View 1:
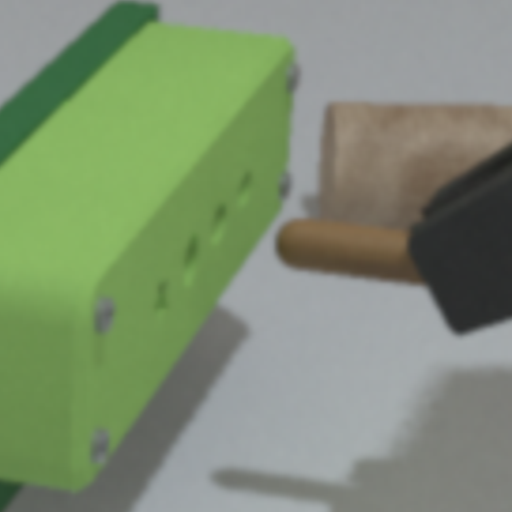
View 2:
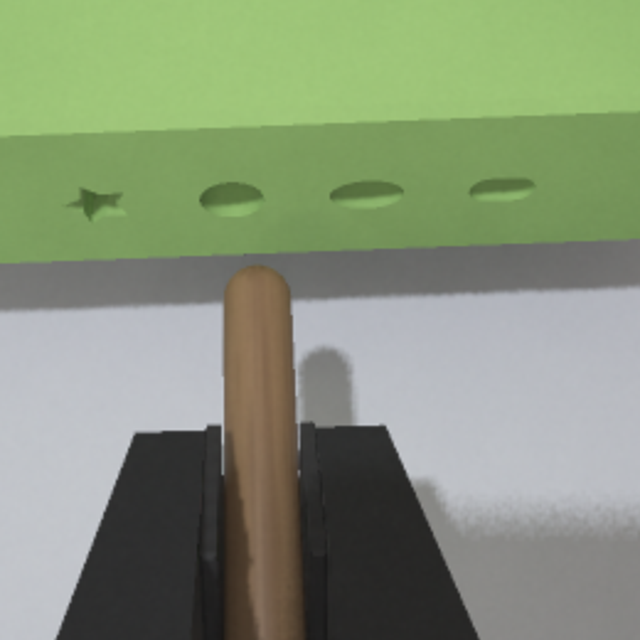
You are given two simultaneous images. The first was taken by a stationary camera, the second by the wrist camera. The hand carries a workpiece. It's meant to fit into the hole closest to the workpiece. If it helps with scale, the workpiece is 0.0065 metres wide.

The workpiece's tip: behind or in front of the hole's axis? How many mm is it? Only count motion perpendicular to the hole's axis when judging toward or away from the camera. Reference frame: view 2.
3.2 mm in front
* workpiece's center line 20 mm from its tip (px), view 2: (261, 475)
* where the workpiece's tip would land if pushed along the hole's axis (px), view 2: (254, 183)
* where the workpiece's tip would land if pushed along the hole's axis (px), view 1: (197, 230)
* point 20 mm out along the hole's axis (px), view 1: (346, 281)
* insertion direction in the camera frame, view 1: [-0.95, -0.17, 0.25]
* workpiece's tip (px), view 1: (275, 241)
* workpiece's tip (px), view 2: (256, 269)
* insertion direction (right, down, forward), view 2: [-0.03, -0.81, 0.58]
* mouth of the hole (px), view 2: (232, 200)
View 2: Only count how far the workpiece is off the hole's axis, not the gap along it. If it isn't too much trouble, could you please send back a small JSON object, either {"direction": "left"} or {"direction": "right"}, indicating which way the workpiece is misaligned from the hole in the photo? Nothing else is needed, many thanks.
{"direction": "right"}
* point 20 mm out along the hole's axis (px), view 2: (233, 378)
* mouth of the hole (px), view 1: (191, 260)
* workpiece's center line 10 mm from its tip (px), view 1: (353, 251)
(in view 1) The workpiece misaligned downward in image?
No
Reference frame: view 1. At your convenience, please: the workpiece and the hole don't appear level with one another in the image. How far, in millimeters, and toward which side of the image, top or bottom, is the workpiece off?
Toward the top, 3.8 mm
